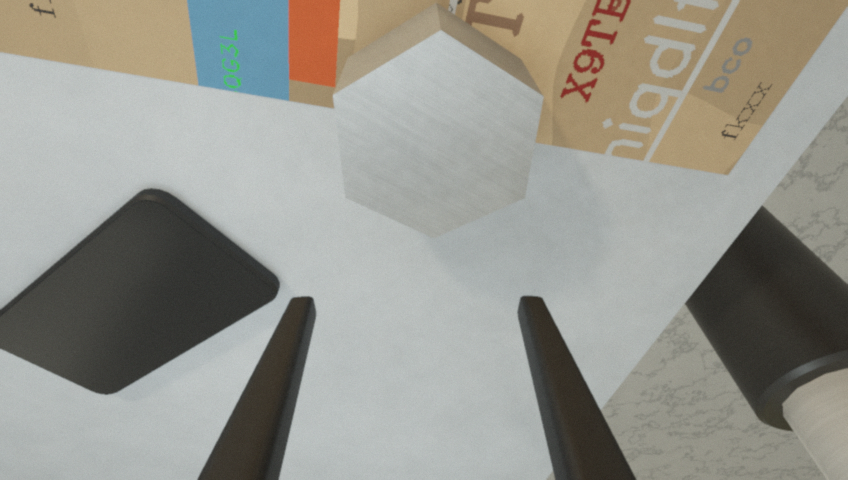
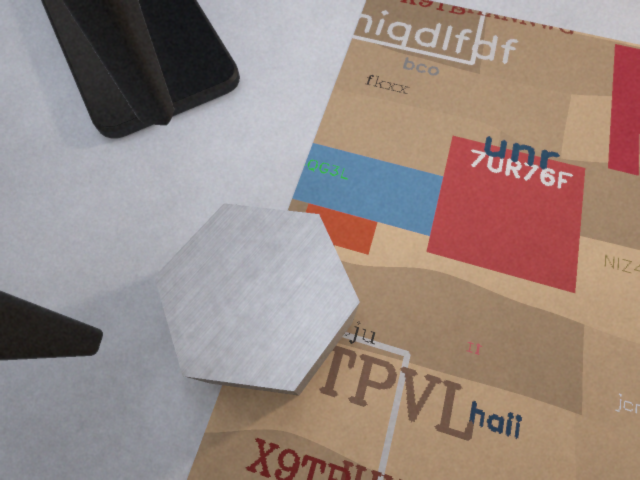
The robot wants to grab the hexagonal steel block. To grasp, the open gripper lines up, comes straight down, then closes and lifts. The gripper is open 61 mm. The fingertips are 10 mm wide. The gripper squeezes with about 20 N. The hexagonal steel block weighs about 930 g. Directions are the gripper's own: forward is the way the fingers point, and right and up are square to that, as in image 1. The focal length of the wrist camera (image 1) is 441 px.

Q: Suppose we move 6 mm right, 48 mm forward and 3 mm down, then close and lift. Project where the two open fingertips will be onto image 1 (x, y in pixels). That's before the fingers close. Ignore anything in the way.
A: (353, 218) and (509, 218)

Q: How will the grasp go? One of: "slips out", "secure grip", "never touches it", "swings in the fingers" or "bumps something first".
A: slips out
